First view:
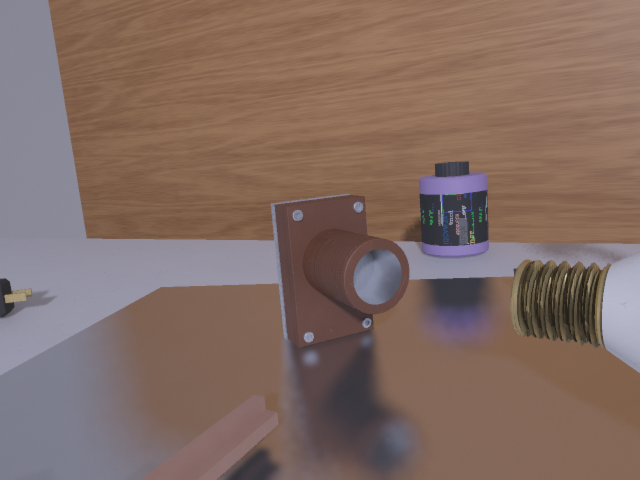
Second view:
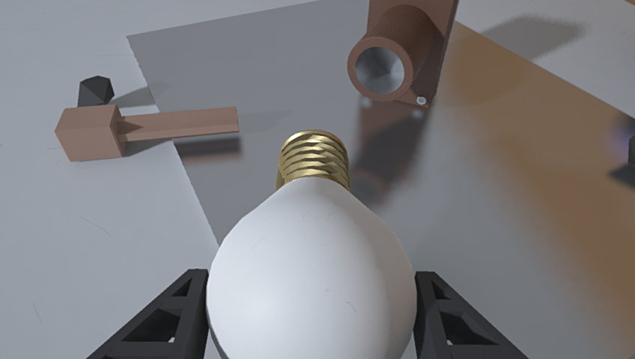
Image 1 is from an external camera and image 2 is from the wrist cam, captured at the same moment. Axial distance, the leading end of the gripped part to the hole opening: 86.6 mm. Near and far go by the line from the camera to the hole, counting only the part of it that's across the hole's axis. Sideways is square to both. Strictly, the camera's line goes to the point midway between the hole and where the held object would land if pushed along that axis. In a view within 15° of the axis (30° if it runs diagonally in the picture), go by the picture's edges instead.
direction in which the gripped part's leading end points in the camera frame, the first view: [-0.77, -0.04, 0.64]
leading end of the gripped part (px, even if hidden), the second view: (313, 155)

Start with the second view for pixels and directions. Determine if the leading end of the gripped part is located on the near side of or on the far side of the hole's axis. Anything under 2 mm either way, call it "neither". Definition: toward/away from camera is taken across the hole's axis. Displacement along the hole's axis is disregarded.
near side

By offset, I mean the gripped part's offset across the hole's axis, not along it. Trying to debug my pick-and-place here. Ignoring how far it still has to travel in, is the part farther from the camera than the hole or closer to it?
Closer
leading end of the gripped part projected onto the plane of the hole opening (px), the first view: (381, 258)
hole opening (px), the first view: (378, 276)
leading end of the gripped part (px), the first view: (522, 297)
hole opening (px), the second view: (379, 71)

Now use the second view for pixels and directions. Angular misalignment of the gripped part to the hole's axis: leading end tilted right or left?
left
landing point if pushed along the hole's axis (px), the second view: (385, 56)
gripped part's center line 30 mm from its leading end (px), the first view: (627, 308)
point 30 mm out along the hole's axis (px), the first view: (415, 289)

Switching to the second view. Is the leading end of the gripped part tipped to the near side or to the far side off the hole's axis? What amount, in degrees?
far side, 12°
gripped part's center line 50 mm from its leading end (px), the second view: (312, 266)
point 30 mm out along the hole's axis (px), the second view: (358, 99)

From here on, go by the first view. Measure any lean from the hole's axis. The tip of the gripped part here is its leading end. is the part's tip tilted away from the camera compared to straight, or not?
no

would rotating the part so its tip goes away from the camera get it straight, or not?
yes
